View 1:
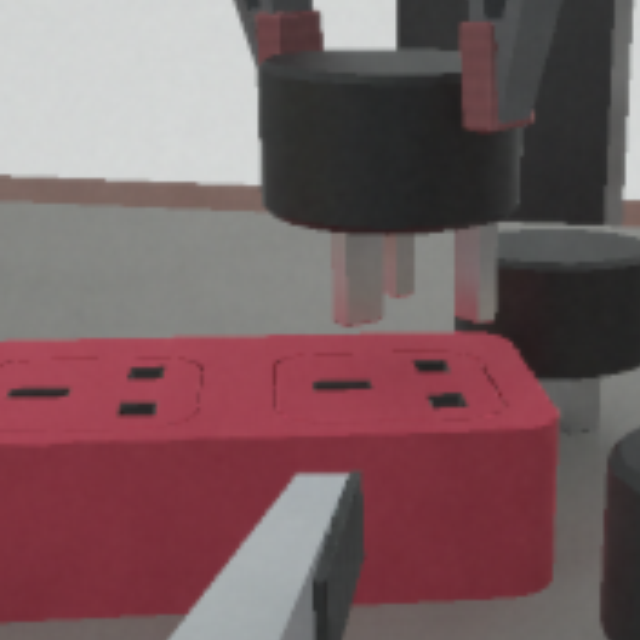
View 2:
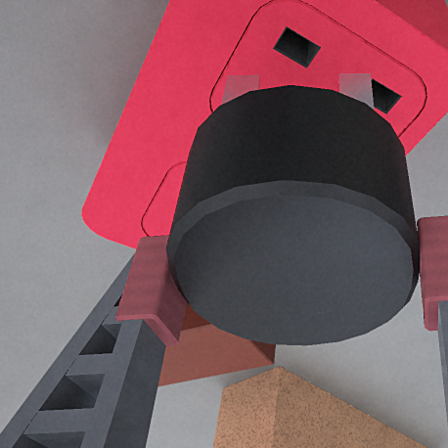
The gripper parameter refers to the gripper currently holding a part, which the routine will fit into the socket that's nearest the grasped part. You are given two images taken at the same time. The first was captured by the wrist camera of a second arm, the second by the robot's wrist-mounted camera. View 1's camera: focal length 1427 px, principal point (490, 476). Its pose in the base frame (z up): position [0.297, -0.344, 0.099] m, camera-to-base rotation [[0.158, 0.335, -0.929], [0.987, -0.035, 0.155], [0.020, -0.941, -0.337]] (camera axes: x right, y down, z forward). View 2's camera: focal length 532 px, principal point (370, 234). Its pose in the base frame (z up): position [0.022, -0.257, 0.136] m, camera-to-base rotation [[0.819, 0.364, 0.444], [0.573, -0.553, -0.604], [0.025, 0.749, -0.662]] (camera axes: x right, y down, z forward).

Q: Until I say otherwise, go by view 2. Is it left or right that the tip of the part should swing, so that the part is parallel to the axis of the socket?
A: right
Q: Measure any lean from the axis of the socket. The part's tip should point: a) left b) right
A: b
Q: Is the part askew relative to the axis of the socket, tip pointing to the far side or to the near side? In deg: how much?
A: near side, 1°
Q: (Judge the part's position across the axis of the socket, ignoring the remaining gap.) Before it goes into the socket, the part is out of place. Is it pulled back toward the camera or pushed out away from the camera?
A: Pulled back
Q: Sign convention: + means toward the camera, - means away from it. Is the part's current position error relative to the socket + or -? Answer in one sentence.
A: The error is +.
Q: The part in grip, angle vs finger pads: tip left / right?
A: left
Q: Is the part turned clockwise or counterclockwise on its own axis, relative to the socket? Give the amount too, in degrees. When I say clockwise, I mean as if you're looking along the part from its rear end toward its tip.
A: counterclockwise, 34°
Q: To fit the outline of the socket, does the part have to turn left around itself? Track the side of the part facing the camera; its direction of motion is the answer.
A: no
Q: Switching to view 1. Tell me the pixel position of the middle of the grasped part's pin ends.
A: (392, 314)
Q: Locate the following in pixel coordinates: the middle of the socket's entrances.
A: (385, 384)
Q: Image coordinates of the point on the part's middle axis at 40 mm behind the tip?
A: (392, 79)
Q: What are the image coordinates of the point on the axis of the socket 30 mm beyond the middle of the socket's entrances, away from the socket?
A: (384, 212)
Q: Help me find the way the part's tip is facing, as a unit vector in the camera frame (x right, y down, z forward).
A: [-0.03, 0.93, 0.38]
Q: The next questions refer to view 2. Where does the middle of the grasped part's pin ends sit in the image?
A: (303, 119)
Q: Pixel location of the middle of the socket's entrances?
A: (318, 103)
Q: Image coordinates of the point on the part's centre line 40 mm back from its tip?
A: (298, 268)
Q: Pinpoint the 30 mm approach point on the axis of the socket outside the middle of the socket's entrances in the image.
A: (312, 191)
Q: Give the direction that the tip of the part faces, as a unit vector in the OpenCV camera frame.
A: [-0.06, -0.76, 0.64]
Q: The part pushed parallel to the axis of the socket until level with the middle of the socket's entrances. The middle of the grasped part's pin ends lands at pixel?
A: (306, 89)
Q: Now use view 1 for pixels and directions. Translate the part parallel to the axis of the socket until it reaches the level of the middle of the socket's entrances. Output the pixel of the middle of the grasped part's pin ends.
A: (392, 377)
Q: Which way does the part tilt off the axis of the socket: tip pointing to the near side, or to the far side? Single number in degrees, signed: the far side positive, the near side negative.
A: 2
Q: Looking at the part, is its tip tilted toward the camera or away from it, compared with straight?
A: away
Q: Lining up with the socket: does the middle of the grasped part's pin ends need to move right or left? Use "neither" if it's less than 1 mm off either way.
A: left
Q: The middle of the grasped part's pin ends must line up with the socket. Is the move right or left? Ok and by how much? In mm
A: left, 1 mm
